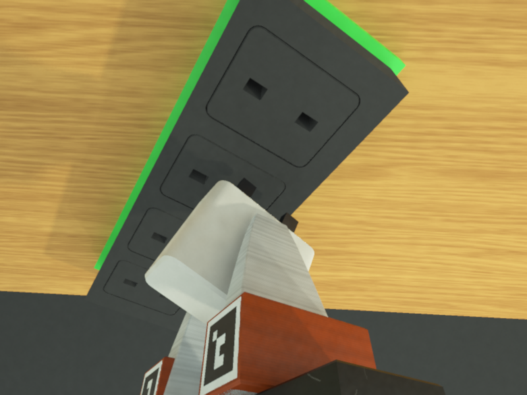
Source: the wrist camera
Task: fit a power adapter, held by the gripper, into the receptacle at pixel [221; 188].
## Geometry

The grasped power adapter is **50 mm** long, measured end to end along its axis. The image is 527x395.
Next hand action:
Tilt the power adapter's tail end 18 degrees to the right and 6 degrees toward the viewer, pivoting on its leading end. Twist it 3 degrees anticlockwise, as seen from its tail end. Shift the power adapter 20.3 mm to the left and 4.9 mm away from the viewer. Then slide it straight in.
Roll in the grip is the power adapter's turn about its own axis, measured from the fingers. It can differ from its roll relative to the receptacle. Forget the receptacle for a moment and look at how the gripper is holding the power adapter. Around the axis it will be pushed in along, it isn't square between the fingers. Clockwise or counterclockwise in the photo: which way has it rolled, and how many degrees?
clockwise, 3 degrees
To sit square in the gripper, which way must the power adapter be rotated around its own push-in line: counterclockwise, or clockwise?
It must be rotated counterclockwise, by 3 degrees.
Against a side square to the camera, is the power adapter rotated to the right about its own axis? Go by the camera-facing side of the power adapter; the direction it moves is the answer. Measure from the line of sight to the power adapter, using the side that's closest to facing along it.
Yes
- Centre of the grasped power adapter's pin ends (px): [269, 201]
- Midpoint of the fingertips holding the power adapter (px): [246, 242]
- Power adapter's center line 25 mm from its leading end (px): [244, 247]
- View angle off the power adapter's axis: 47 degrees
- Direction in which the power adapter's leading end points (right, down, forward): [0.36, -0.64, 0.68]
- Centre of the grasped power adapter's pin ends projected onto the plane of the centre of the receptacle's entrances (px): [270, 186]
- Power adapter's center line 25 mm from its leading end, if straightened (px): [267, 248]
